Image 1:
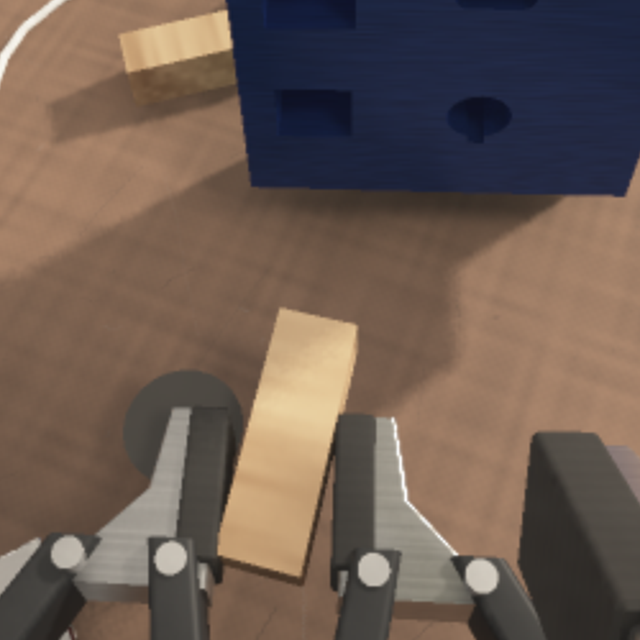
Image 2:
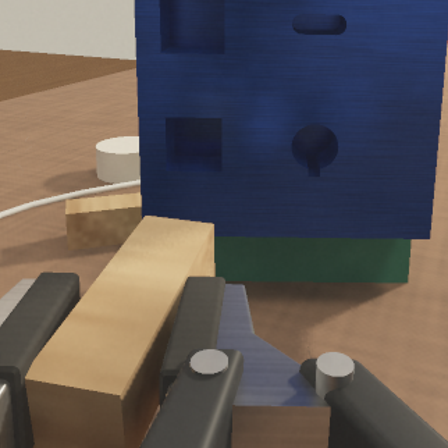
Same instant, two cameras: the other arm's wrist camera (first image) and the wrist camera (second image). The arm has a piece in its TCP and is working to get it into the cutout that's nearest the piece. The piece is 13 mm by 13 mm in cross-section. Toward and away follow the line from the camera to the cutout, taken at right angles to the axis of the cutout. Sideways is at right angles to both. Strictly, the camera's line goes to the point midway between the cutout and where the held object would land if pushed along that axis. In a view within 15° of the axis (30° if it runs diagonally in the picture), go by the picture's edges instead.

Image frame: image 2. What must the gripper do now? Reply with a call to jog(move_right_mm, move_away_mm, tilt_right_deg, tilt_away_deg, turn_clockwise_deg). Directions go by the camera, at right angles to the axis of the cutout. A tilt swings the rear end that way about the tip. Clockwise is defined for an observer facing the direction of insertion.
jog(-5.6, -7.2, 7, -11, -1)

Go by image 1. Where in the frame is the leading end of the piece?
(319, 329)

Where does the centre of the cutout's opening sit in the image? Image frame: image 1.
(313, 113)

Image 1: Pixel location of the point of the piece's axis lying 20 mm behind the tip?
(290, 447)

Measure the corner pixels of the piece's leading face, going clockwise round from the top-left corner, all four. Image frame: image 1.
(279, 307), (357, 325), (357, 350), (284, 333)

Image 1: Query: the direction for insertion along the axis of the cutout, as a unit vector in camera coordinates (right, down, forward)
[0.07, -0.79, 0.61]

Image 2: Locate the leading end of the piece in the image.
(180, 249)

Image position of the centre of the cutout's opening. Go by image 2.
(193, 145)

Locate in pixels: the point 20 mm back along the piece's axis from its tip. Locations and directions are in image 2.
(136, 323)

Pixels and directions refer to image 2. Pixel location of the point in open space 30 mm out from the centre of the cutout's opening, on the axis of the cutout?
(173, 187)

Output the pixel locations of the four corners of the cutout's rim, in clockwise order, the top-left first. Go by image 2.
(165, 117), (222, 118), (222, 172), (166, 171)

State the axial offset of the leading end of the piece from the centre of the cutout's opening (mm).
39.3

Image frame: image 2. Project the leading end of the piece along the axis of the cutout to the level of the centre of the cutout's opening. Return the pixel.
(204, 178)

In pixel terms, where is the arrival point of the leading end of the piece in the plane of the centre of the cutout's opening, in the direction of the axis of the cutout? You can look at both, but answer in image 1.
(328, 142)

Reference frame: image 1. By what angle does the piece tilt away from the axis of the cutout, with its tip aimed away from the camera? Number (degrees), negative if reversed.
-9
